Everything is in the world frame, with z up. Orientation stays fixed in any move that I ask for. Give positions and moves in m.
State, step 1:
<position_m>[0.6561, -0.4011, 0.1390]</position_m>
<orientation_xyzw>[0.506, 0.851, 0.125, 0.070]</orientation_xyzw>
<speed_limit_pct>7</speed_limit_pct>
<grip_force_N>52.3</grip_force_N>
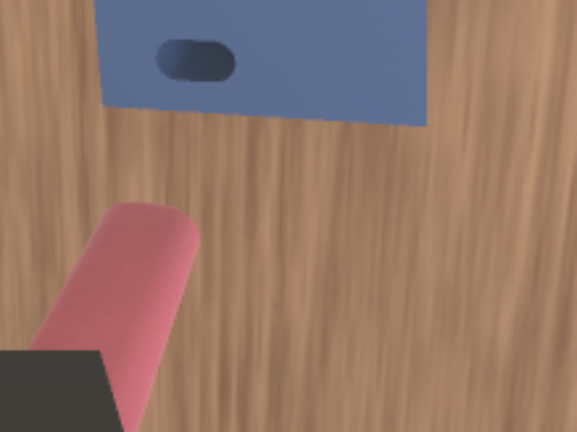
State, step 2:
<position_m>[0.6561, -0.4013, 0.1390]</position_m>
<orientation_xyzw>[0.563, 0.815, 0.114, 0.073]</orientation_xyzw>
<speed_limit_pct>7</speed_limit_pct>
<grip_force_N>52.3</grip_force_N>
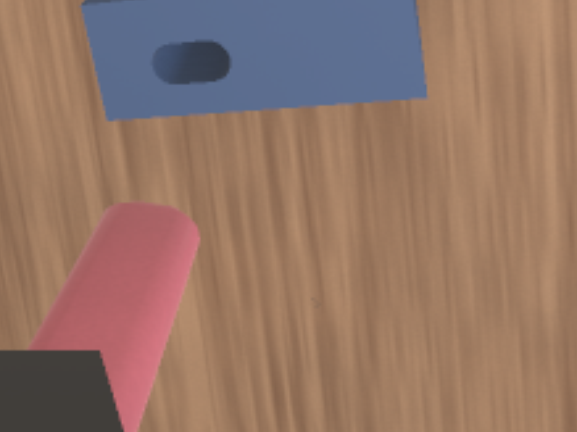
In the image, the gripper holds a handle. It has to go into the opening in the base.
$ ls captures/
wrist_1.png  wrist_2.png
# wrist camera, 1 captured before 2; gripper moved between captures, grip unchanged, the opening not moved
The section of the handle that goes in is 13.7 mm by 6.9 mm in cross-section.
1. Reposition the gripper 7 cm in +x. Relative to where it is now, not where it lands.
[0.0700, 0.0000, 0.0000]

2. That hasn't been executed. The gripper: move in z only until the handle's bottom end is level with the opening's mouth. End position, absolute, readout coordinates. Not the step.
[0.6561, -0.4013, 0.0874]

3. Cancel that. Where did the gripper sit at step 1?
[0.6561, -0.4011, 0.1390]

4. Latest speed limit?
7%
